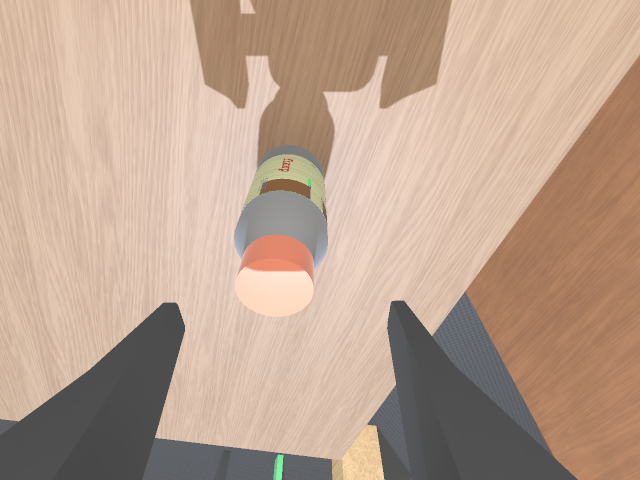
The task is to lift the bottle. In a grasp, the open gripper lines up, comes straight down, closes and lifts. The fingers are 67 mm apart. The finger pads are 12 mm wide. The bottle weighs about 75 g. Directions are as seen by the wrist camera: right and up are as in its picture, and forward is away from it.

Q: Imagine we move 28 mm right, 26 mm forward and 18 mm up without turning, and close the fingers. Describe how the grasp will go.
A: A finger hits the bottle on the way in.

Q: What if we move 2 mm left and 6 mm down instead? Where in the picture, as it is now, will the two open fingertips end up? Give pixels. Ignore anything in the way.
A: (174, 332) and (382, 330)

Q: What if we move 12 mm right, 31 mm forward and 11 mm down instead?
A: (241, 323) and (402, 322)

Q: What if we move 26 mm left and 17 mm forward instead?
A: (131, 304) and (310, 302)

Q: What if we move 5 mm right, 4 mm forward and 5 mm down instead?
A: (202, 328) and (401, 326)

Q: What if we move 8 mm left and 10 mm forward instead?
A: (170, 308) and (360, 306)
